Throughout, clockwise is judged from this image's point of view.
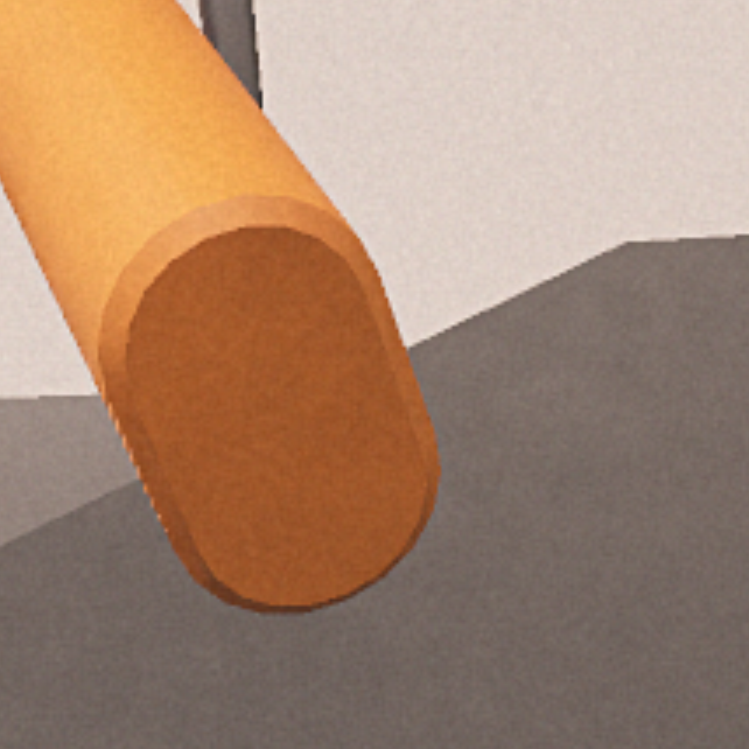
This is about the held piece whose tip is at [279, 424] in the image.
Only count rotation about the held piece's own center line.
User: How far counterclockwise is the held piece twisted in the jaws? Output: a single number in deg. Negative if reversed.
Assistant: 17
